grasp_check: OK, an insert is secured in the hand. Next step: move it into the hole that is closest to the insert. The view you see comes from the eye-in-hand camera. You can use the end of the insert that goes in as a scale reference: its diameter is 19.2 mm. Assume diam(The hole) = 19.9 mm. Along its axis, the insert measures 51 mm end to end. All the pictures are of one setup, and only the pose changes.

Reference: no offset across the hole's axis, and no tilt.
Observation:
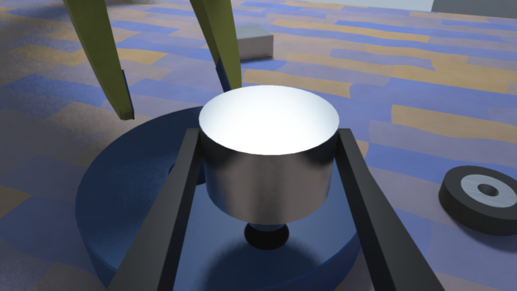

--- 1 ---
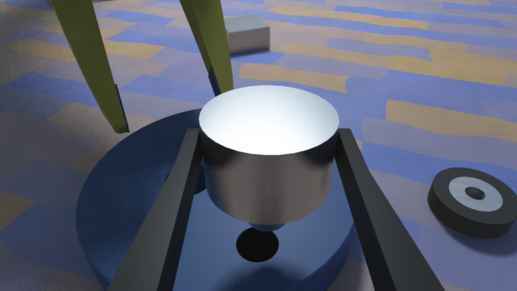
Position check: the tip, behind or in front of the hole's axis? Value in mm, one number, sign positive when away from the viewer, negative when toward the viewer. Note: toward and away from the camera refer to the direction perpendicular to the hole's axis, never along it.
-1
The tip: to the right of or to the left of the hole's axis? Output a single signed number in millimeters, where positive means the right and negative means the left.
5
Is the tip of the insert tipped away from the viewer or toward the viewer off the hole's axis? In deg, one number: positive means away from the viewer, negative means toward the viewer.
-4
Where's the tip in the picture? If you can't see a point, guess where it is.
(266, 215)
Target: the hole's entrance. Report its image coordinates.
(257, 243)
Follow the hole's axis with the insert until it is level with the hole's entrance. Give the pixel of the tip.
(267, 245)

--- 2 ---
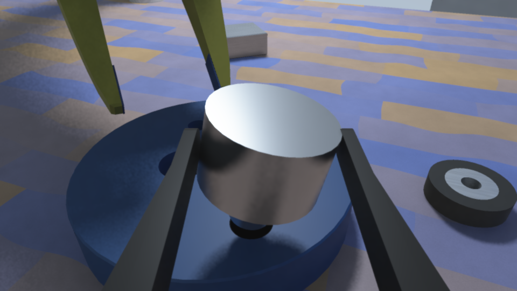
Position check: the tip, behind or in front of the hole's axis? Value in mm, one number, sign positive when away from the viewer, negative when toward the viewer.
-6
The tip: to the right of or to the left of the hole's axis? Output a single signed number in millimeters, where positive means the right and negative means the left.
-1
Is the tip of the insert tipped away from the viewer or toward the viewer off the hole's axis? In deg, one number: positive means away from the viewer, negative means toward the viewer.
1
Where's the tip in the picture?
(249, 214)
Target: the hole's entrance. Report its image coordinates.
(251, 222)
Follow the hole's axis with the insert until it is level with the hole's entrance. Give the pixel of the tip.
(249, 231)

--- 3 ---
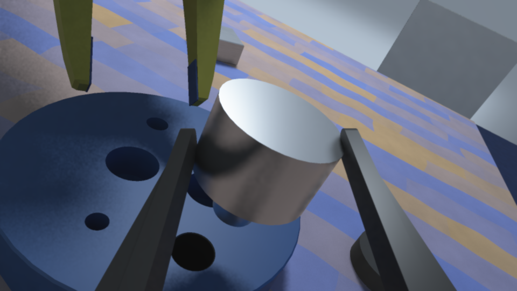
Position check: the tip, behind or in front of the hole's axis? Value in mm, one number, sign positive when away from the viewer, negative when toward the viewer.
9
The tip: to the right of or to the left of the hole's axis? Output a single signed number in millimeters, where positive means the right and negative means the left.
8
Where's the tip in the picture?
(232, 210)
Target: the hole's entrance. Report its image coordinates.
(193, 250)
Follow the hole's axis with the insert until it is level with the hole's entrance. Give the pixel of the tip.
(215, 244)

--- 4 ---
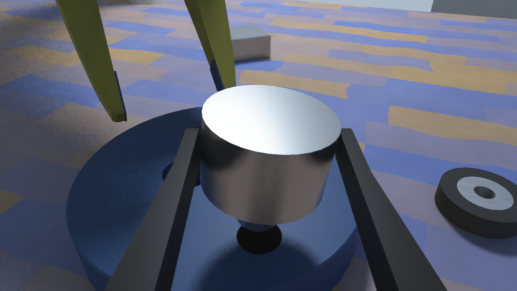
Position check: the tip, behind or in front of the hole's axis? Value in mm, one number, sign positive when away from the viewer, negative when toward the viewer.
2
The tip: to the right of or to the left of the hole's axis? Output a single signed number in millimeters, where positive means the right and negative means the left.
-1
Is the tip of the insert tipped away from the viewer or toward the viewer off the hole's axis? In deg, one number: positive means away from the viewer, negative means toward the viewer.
0
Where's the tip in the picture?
(256, 215)
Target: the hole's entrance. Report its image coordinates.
(259, 235)
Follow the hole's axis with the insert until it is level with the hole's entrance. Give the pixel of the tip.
(256, 232)

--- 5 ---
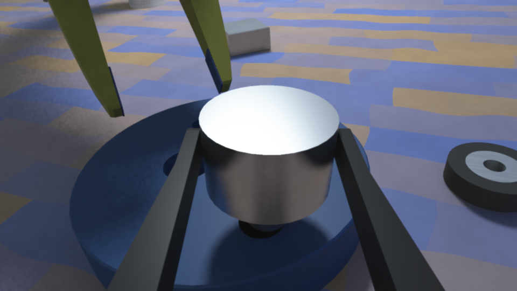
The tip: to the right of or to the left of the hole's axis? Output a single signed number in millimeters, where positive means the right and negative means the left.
3
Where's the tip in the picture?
(266, 215)
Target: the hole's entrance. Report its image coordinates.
(261, 220)
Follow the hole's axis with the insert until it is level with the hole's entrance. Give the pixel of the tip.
(267, 219)

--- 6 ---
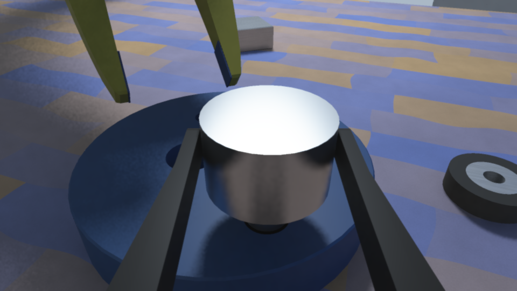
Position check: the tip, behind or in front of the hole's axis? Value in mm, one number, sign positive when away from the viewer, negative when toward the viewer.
0
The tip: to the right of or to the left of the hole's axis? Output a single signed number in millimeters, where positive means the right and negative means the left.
0
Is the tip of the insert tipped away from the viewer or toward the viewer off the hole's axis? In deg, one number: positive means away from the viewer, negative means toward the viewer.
0
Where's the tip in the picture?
(266, 215)
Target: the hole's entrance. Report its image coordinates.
(266, 216)
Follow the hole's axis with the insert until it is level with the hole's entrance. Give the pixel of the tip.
(266, 216)

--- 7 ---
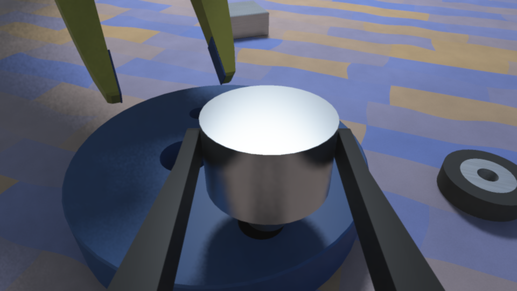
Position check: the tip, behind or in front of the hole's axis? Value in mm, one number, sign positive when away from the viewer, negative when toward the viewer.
1
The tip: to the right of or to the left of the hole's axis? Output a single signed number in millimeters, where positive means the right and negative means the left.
3
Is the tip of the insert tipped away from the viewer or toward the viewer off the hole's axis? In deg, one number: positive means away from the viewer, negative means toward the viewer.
-3
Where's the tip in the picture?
(266, 215)
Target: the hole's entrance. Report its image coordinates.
(261, 220)
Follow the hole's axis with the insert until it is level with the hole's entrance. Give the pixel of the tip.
(266, 218)
